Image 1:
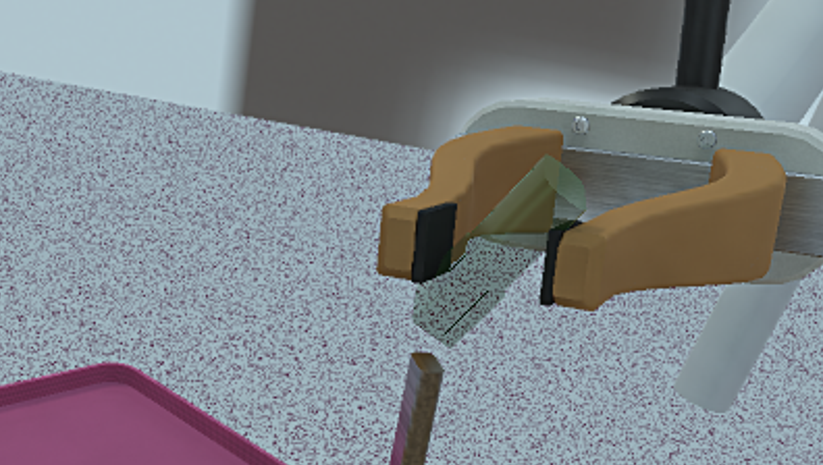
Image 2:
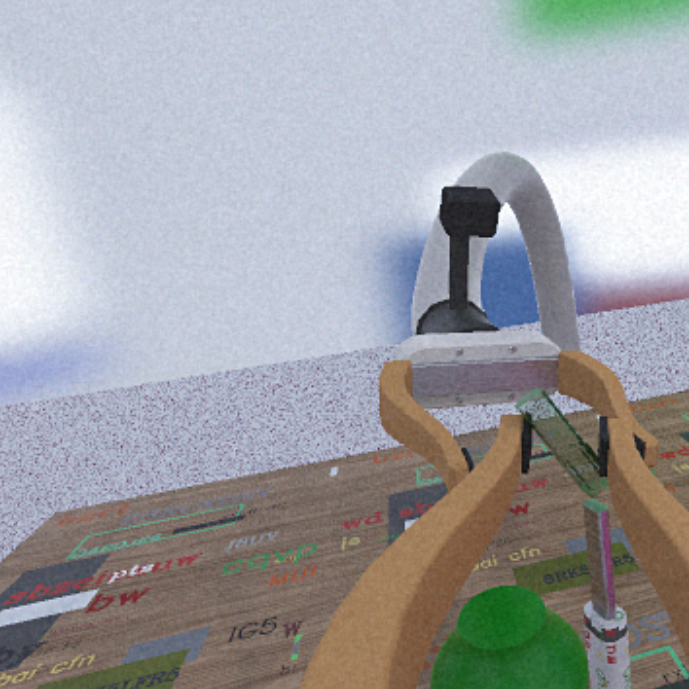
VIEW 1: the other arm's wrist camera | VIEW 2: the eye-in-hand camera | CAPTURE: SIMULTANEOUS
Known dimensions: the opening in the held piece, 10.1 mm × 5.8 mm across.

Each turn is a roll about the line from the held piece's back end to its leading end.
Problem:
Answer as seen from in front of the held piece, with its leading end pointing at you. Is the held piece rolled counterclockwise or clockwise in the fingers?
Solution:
clockwise
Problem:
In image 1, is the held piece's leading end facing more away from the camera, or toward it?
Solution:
away
